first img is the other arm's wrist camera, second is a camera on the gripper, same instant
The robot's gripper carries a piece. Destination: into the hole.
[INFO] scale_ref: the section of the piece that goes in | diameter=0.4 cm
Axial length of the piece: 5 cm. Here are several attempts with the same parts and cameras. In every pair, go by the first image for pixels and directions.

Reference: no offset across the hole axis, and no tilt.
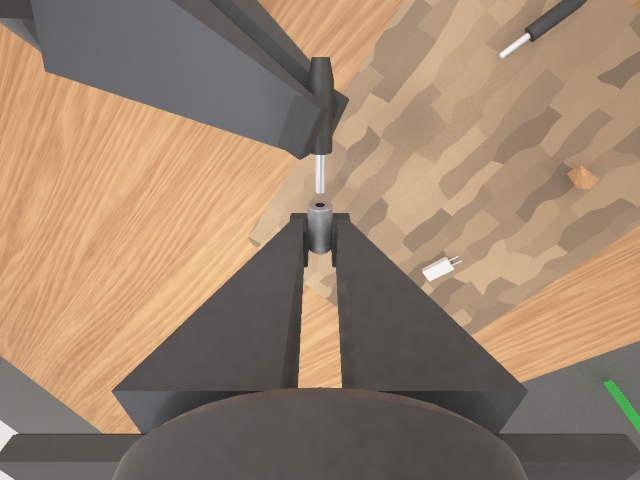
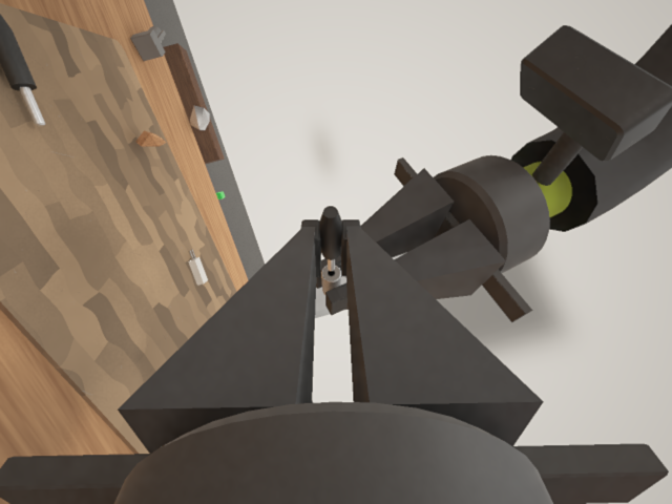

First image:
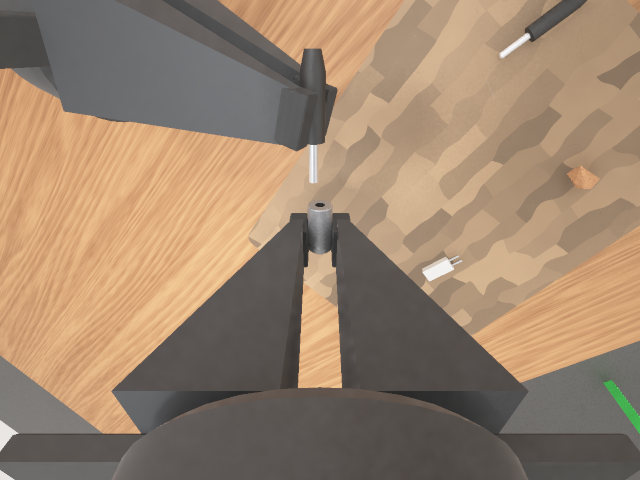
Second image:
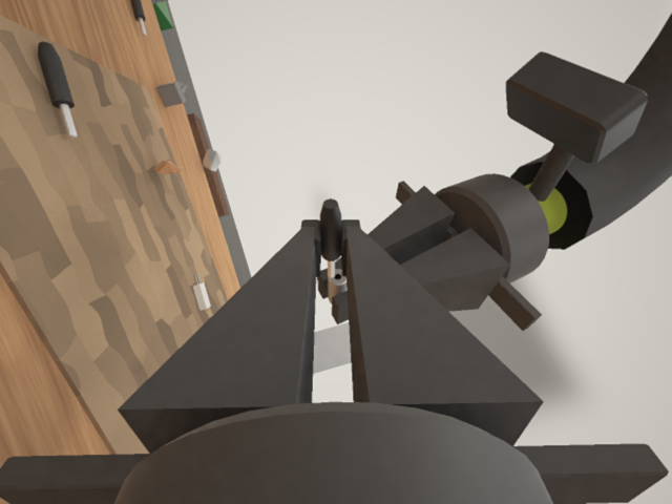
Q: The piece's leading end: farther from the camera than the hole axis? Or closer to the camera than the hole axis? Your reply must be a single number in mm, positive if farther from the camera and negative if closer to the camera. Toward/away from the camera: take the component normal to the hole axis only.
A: 5.5

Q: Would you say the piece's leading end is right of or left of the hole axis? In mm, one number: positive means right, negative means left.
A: -2.8

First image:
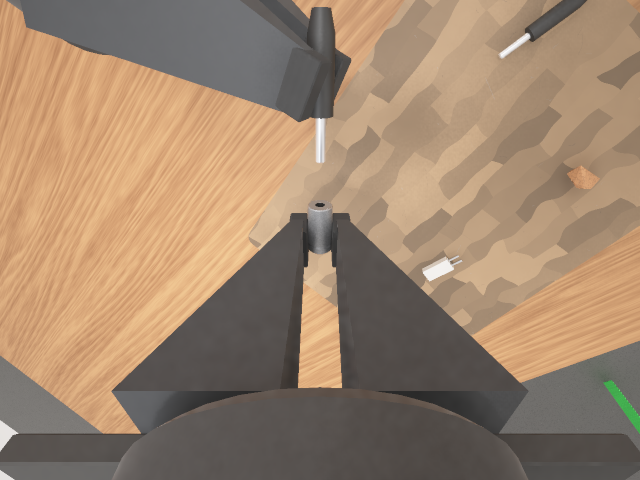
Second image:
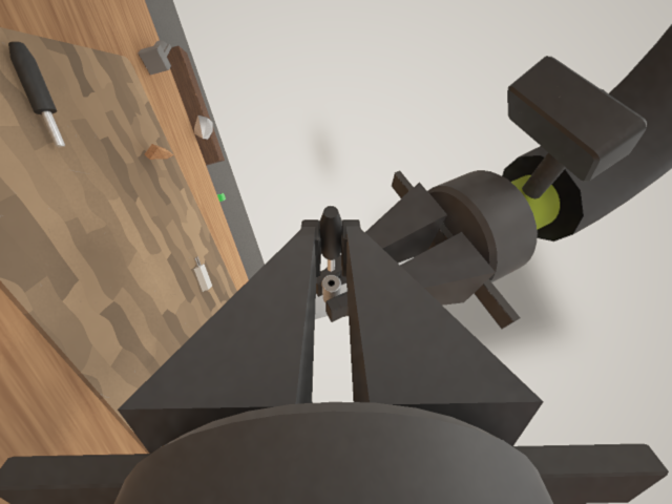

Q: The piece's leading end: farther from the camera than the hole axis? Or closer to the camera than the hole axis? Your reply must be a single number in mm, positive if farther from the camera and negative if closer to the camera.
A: 0.1

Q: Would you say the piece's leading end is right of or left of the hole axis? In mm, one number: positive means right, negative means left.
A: 0.1

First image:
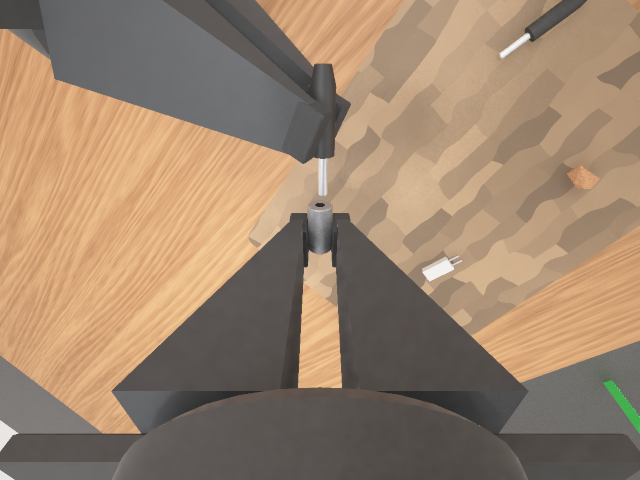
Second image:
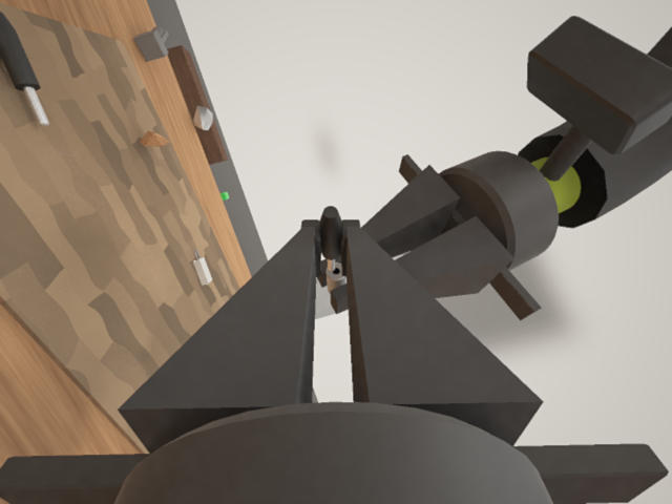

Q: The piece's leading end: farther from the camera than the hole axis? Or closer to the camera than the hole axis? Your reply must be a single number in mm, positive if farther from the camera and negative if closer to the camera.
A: 2.4

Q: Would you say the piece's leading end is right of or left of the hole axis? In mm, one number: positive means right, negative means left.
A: 1.2

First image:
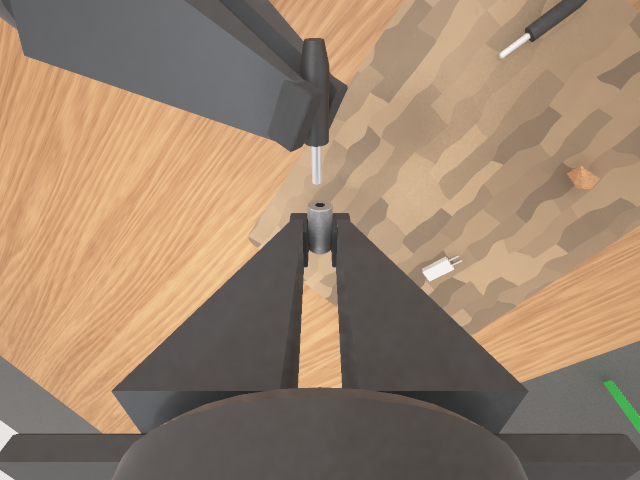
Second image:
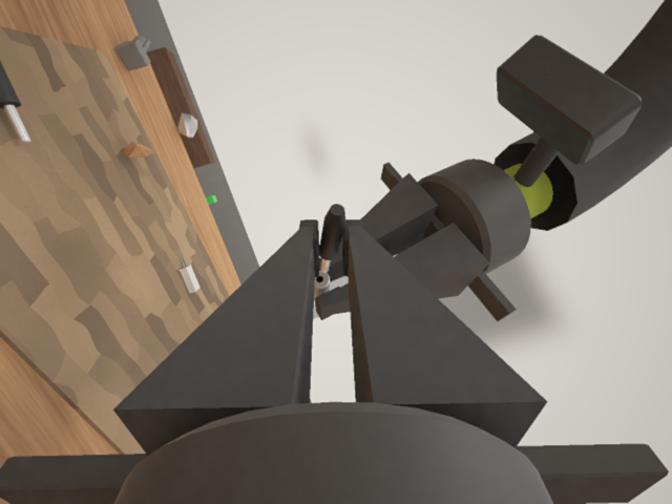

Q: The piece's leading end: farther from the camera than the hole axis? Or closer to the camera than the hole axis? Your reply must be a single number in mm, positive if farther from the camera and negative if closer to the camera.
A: -2.5

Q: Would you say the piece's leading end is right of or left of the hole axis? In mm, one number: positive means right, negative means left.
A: -1.3
